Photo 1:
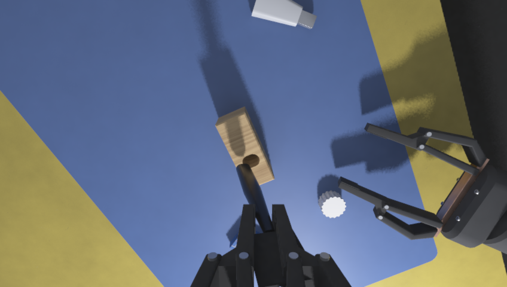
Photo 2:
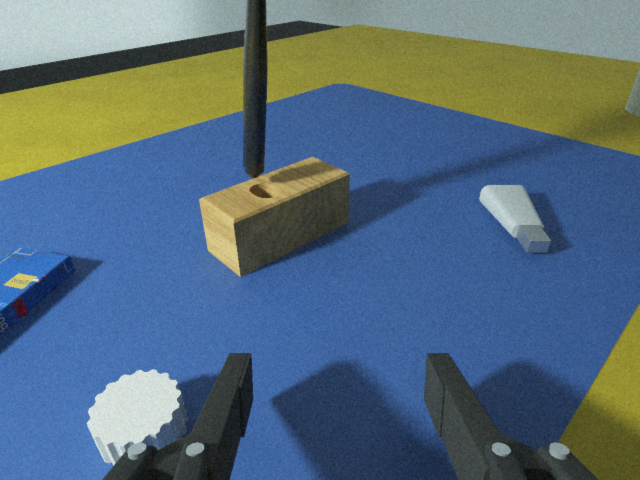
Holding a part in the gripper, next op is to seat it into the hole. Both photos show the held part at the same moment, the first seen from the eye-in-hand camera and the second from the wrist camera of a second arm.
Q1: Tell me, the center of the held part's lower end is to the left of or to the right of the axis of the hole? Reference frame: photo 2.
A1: left
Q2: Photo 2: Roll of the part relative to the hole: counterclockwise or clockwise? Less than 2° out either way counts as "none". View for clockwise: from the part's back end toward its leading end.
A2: clockwise
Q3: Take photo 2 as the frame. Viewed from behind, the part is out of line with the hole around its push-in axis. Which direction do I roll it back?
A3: Counterclockwise
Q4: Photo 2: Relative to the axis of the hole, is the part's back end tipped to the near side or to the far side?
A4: near side
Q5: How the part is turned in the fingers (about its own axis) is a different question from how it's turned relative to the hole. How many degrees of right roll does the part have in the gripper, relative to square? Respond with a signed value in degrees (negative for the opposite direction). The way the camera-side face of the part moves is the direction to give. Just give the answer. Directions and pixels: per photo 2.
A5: 0.4
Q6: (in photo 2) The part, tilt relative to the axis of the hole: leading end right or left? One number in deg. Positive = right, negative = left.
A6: -5.6
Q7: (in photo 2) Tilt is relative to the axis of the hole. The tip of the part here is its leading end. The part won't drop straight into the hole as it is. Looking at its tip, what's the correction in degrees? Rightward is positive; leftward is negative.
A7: +5.6°
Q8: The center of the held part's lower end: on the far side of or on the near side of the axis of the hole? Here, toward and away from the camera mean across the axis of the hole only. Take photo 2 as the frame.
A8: far side
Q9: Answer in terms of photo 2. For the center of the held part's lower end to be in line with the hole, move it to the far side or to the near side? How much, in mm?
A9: near side, 8.4 mm
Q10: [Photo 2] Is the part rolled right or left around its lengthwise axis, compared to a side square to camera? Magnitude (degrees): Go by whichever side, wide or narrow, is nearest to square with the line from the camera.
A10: right, 12.9°
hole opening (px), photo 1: [251, 161]
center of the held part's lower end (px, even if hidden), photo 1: [242, 167]
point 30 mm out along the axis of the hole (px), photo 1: [251, 172]
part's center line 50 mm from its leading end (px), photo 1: [250, 185]
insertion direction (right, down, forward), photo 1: [-0.03, -0.32, 0.95]
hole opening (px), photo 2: [264, 190]
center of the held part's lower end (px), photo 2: [253, 173]
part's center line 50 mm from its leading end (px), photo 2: [254, 91]
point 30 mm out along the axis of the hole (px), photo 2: [260, 141]
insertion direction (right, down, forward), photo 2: [0.01, 0.83, 0.56]
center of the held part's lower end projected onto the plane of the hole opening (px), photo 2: [254, 184]
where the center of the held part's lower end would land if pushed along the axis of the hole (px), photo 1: [242, 164]
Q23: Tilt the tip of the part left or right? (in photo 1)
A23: Right
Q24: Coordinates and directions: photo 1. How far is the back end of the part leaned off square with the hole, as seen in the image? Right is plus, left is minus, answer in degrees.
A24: 8.5°
